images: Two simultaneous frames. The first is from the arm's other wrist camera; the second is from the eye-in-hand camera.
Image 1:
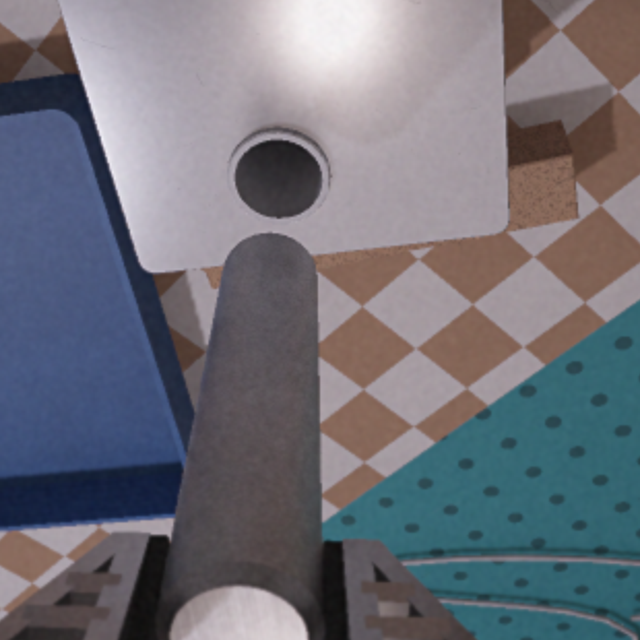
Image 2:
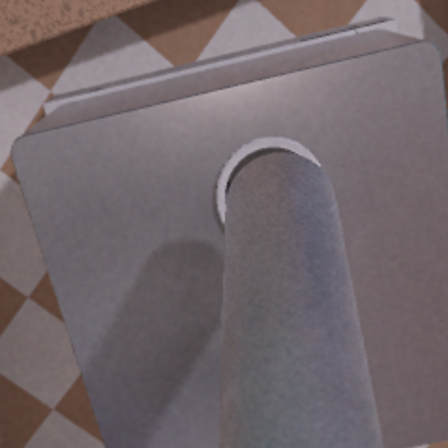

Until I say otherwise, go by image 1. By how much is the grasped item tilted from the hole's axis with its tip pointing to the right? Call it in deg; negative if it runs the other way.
-1
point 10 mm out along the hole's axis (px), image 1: (275, 202)
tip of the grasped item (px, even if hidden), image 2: (280, 203)
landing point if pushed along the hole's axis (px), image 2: (271, 173)
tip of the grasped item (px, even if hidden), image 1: (270, 274)
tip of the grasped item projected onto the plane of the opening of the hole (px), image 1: (278, 199)
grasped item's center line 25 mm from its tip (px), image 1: (265, 325)

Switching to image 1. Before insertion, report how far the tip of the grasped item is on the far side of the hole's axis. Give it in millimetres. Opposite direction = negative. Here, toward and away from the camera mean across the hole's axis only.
4.9

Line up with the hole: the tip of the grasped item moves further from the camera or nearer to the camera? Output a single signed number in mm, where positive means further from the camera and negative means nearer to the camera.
-4.9
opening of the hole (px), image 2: (272, 197)
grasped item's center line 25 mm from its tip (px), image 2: (285, 267)
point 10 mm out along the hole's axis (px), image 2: (274, 207)

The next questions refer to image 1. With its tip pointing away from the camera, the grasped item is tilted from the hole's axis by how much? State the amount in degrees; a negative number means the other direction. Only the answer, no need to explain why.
12

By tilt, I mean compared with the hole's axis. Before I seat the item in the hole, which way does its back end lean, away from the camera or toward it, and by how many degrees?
Toward the camera, by 12 degrees.
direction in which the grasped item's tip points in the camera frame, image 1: [0.02, -0.49, 0.87]
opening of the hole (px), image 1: (278, 180)
